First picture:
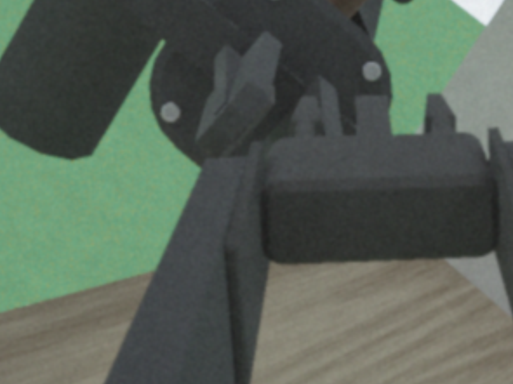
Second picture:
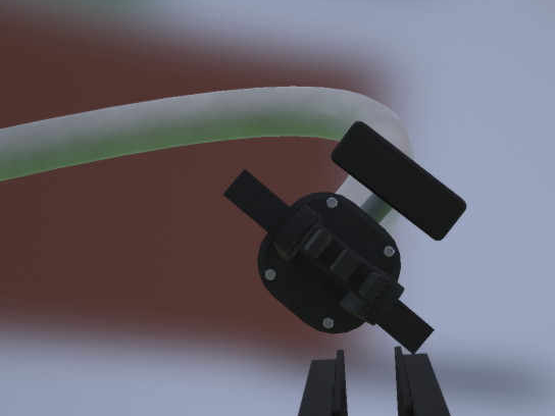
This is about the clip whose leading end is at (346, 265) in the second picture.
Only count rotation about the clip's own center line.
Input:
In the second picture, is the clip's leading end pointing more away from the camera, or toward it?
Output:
Toward
